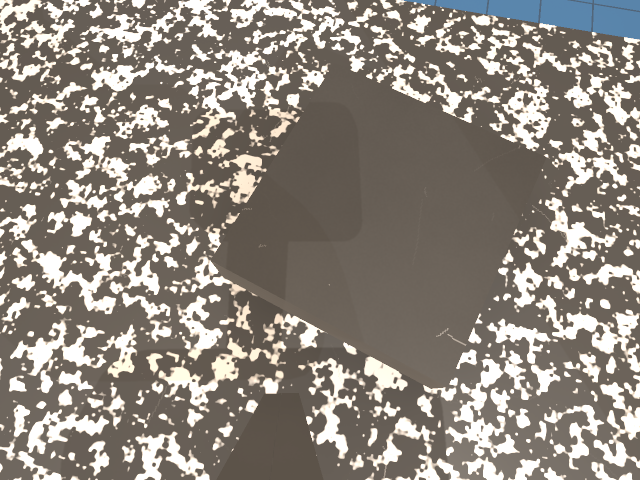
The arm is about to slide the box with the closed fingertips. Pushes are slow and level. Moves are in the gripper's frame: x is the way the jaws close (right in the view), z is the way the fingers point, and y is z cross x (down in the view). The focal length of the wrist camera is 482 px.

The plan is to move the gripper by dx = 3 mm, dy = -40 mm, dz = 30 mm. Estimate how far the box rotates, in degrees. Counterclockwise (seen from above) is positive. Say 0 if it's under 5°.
-20

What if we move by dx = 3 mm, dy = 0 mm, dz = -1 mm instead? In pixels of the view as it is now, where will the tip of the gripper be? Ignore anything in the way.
(292, 406)

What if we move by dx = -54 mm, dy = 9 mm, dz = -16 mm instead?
(66, 473)
